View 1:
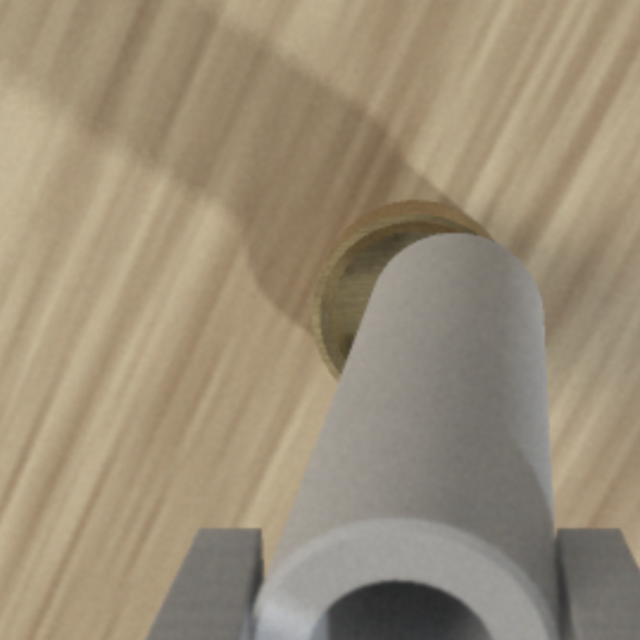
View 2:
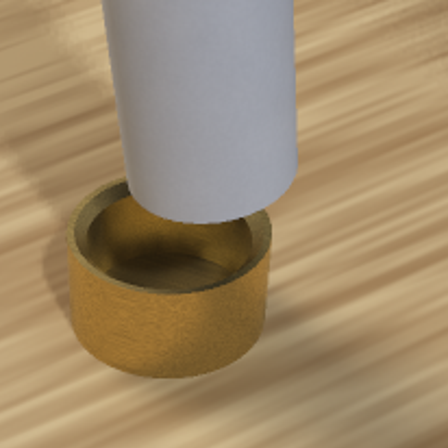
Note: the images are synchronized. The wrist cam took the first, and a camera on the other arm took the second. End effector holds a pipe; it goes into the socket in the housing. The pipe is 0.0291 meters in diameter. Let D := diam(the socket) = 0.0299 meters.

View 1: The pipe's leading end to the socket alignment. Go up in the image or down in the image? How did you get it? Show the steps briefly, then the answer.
Tip at (455, 318), socket at (415, 317)
Gap along the axis ≈ 13.0 mm
Pushed straight in, it lands at (453, 302)
Its miss has a component of 14.7 px up in the image
Scale that way ≈ 5.58 px/mm
Offset = 14.7 / 5.58 = 2.6 mm
=> Down
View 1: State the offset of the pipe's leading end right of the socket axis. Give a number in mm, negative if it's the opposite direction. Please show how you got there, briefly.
Tip at (455, 318), socket at (415, 317)
Gap along the axis ≈ 13.0 mm
Pushed straight in, it lands at (453, 302)
Its miss has a component of 37.6 px right
Scale that way ≈ 5.69 px/mm
Offset = 37.6 / 5.69 = 6.6 mm
=> 6.6
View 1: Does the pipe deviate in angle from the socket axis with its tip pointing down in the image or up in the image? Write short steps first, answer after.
Tip at (455, 318)
50 mm back along its center line: (438, 430)
If it were straight, that would be at (468, 398)
The difference has a component of 32.6 px down in the image
At about 7.33 px/mm, that's 32.6 / 7.33 = 4.4 mm
Its rear end leans asin(4.4 / 50) = 5° that way, so its tip points up in the image
=> Up
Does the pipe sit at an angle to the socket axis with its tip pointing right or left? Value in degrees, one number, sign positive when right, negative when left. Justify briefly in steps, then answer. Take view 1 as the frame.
Tip at (455, 318)
50 mm back along its center line: (438, 430)
If it were straight, that would be at (468, 398)
The difference has a component of 29.9 px left
At about 7.63 px/mm, that's 29.9 / 7.63 = 3.9 mm
Its rear end leans asin(3.9 / 50) = 4° that way, so its tip points right
=> 4
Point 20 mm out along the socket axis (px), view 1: (416, 343)
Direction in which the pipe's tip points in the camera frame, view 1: [0.08, -0.35, 0.93]
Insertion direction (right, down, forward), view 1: [0.00, -0.26, 0.96]
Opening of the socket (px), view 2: (169, 229)
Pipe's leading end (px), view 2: (211, 169)
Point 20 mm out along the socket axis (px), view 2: (171, 129)
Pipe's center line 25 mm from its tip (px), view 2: (200, 33)
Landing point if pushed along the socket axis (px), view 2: (208, 233)
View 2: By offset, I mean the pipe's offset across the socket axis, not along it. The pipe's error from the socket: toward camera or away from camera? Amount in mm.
Toward camera, 0.8 mm.
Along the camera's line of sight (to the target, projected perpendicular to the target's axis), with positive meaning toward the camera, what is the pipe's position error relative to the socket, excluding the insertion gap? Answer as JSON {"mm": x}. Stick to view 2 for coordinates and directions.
{"mm": 0.8}
